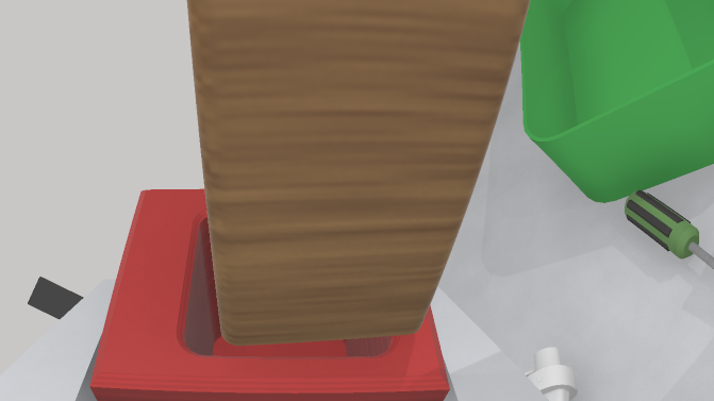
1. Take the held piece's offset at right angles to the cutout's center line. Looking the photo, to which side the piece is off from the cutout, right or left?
Right

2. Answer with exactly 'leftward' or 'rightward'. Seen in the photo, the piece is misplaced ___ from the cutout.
rightward

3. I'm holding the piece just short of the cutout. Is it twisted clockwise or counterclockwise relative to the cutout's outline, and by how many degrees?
Counterclockwise, 4.2 degrees.

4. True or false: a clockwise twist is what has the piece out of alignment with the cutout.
False

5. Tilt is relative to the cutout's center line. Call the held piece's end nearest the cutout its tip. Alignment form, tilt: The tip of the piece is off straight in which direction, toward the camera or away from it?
The tip is off straight by 2.2° away from the camera.

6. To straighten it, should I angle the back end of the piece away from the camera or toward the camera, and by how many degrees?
Away from the camera, 2.2 degrees

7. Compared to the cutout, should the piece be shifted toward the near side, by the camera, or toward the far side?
Toward the far side, 1.0 mm.

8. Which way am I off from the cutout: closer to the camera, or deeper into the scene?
Closer to the camera.

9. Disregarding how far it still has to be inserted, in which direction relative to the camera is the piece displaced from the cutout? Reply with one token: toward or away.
toward
